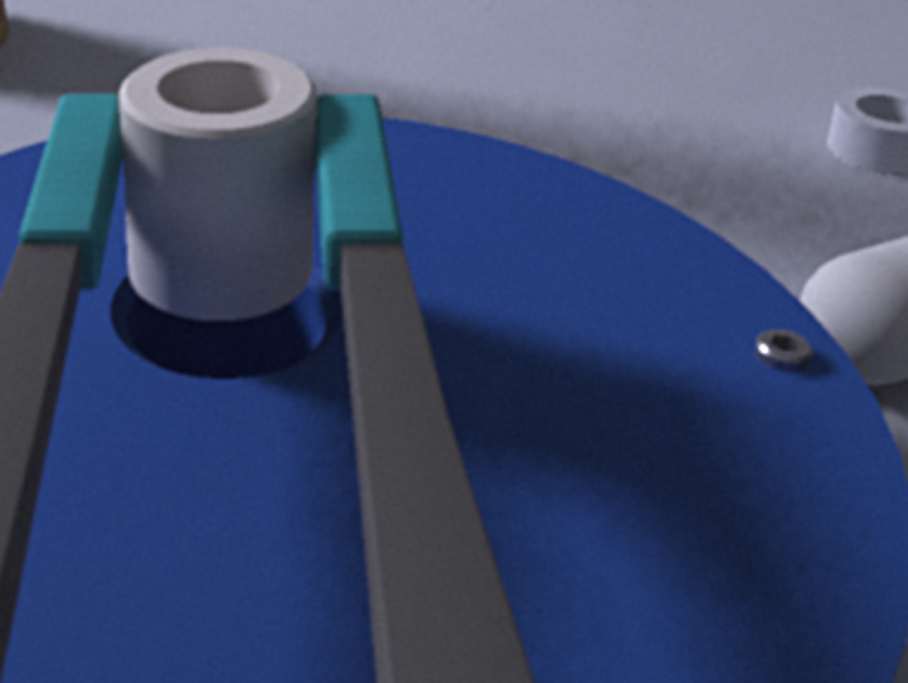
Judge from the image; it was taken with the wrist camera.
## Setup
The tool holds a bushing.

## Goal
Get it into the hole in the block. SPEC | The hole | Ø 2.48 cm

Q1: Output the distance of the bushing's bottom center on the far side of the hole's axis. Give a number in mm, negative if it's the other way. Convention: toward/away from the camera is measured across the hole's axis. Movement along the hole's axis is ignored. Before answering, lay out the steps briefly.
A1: Bottom at (220, 265), hole at (226, 305)
Gap along the axis ≈ 5.8 mm
Pushed straight in, it lands at (221, 304)
Its miss has a component of 0.8 px further from the camera
Scale that way ≈ 4.75 px/mm
Offset = 0.8 / 4.75 = 0.2 mm
=> 0.2
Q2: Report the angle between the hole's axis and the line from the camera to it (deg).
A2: 54°
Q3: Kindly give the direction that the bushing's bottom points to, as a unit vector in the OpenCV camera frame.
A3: [0.00, 0.89, 0.46]
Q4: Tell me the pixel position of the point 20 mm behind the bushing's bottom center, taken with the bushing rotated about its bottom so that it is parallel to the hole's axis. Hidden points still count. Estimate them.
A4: (218, 120)
